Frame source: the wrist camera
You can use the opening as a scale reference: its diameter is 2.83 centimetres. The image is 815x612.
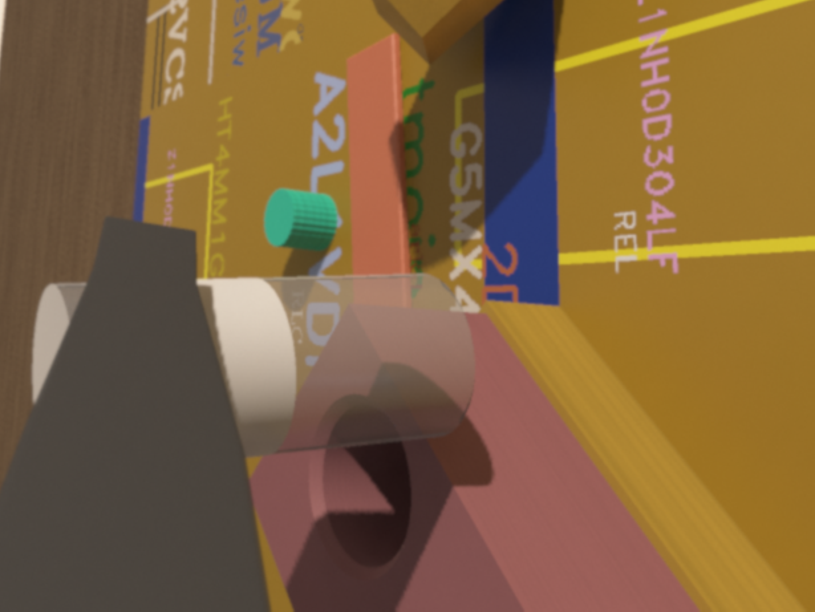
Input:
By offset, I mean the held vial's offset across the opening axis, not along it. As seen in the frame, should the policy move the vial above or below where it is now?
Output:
Below
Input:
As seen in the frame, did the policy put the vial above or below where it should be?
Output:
Above
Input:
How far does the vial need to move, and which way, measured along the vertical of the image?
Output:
22.0 mm toward the bottom
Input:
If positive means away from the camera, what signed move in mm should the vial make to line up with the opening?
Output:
+26.5 mm
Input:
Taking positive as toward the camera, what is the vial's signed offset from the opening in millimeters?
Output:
+26.5 mm
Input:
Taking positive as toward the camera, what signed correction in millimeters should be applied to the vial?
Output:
-26.5 mm
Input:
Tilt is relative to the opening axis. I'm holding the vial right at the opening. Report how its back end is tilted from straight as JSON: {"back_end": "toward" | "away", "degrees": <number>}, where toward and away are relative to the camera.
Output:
{"back_end": "away", "degrees": 6}
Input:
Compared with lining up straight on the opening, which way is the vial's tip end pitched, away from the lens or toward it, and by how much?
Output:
Toward the lens, 6°
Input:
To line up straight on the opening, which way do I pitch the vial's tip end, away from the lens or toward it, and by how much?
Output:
Away from the lens, 6°
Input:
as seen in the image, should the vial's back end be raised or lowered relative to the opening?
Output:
it should be raised.
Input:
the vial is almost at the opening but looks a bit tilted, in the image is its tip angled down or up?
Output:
its tip is angled up.
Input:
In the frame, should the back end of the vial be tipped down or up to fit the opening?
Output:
up
